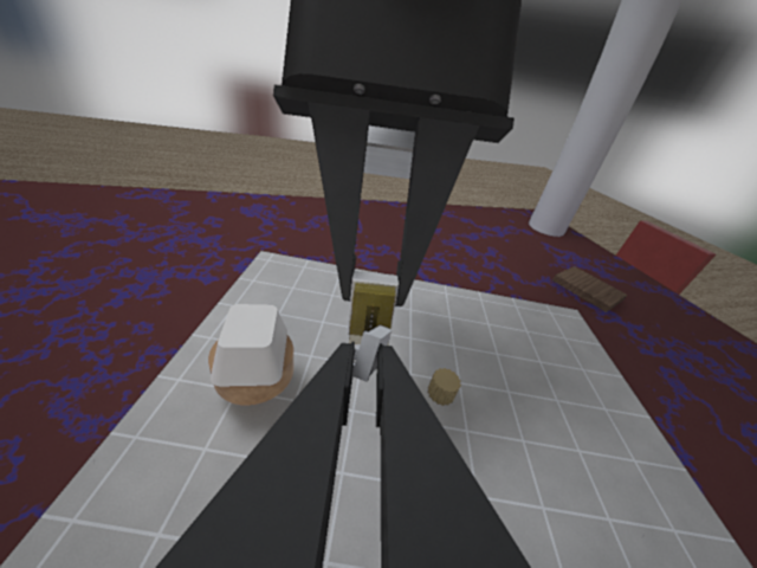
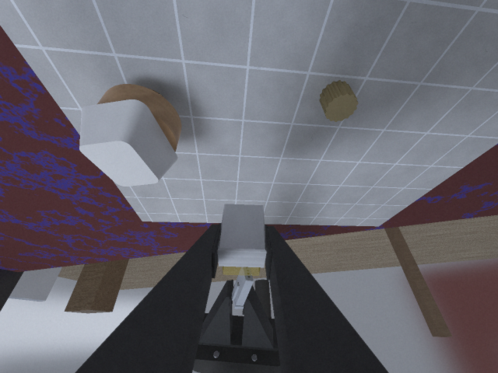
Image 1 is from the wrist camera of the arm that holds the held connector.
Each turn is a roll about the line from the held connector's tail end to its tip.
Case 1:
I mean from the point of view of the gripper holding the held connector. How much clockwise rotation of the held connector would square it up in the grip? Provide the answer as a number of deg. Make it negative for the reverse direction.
-13

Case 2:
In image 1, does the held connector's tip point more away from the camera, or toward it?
Away

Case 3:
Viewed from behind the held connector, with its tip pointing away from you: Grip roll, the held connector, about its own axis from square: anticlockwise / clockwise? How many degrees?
13° clockwise

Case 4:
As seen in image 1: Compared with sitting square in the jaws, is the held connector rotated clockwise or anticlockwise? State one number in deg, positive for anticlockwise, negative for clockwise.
-13

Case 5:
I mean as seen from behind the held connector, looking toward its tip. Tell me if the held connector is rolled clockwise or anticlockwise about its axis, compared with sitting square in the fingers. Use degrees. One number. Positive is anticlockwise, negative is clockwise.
-13
